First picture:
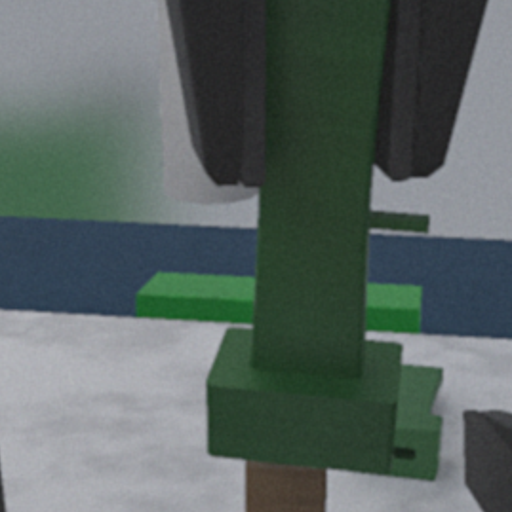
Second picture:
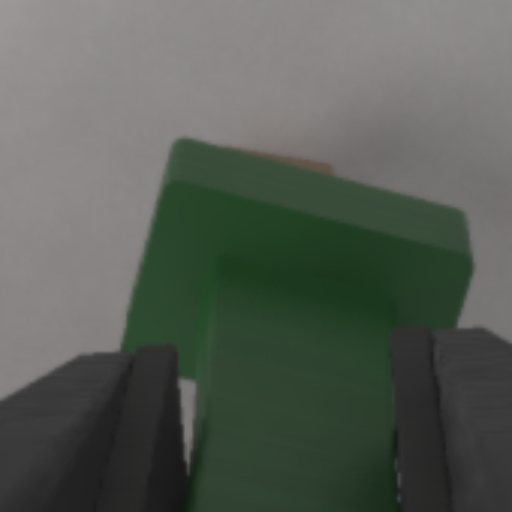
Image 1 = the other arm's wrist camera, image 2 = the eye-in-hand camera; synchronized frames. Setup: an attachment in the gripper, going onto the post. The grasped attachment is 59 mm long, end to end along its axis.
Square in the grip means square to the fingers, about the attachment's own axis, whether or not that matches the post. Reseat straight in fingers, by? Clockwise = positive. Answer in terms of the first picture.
-19°

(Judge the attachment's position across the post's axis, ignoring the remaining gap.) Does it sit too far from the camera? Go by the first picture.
No.

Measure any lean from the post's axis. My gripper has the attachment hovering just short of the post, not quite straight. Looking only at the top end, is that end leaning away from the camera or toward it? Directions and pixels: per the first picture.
Toward the camera.

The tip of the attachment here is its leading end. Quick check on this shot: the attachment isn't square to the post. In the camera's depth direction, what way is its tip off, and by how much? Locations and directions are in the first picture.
Away from the camera, 12°

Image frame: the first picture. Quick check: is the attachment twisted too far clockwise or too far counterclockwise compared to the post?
clockwise

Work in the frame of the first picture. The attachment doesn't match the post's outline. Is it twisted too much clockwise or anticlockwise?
clockwise

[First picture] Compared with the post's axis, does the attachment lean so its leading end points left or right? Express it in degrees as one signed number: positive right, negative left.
-1

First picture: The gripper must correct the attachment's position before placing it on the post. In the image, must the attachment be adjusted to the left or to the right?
To the left

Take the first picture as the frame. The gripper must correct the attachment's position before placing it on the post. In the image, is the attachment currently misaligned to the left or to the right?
To the right
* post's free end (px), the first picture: [286, 464]
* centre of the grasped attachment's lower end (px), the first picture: [304, 434]
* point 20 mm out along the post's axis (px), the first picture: [288, 311]
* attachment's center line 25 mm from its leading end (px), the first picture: [313, 248]
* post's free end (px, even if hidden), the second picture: [271, 228]
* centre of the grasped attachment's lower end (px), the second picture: [298, 260]
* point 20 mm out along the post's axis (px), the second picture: [269, 265]
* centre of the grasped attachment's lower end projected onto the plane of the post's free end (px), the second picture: [298, 251]
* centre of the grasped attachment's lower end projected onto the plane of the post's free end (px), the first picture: [303, 469]

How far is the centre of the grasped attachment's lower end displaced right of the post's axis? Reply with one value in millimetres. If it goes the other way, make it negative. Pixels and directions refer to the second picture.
+2

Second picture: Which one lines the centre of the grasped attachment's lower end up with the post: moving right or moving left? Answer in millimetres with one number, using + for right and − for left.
-2
